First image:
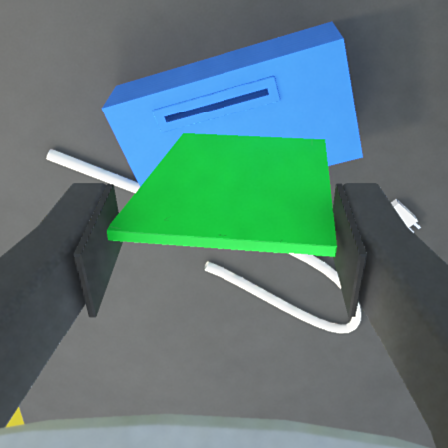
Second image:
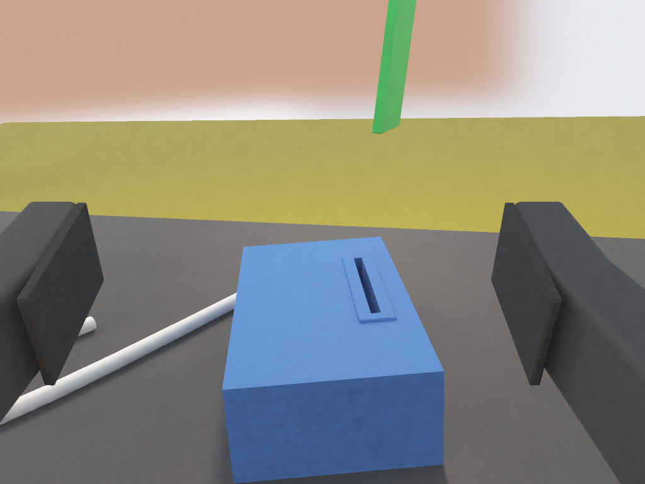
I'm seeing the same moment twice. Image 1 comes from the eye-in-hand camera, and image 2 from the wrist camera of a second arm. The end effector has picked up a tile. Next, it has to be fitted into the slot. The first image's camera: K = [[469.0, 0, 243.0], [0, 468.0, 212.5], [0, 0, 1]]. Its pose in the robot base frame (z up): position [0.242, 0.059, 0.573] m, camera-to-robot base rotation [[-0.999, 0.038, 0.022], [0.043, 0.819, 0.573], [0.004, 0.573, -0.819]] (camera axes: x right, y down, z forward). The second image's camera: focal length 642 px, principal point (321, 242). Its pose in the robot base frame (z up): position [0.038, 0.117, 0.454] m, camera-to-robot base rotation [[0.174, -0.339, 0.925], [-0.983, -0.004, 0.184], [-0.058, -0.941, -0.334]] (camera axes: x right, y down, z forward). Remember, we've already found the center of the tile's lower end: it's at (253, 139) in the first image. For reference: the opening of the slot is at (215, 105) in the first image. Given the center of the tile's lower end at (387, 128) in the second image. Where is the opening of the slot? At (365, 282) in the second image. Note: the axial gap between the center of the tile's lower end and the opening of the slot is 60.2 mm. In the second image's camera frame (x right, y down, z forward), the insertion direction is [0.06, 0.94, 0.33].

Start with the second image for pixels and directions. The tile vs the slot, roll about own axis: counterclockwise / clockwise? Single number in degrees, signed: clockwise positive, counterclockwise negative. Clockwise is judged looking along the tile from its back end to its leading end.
16
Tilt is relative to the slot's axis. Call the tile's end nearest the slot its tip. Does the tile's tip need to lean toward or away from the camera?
It needs to lean away from the camera.
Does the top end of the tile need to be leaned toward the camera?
Yes
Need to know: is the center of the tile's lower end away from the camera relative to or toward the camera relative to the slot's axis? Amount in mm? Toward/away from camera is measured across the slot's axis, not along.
toward, 18.0 mm
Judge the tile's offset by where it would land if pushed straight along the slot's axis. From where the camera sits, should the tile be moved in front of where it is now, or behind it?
behind
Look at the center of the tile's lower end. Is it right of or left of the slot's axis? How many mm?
right, 8.9 mm
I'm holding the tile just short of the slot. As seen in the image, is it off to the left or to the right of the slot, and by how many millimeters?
To the right, 8.9 mm
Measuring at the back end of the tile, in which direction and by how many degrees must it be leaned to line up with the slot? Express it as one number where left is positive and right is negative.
+9°
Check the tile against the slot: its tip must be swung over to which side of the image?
Right
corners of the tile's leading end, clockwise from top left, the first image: (183, 132), (325, 139), (324, 146), (183, 139)
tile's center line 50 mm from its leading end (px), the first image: (233, 197)
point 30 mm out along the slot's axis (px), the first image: (212, 132)
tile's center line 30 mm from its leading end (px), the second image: (400, 29)
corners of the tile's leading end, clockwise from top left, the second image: (371, 132), (392, 124), (399, 125), (381, 134)
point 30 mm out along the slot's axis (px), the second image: (363, 205)
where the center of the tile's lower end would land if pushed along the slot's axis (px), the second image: (391, 302)
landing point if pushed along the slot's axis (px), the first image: (250, 82)
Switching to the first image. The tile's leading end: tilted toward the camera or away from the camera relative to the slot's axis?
away
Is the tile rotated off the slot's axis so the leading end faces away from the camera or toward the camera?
away
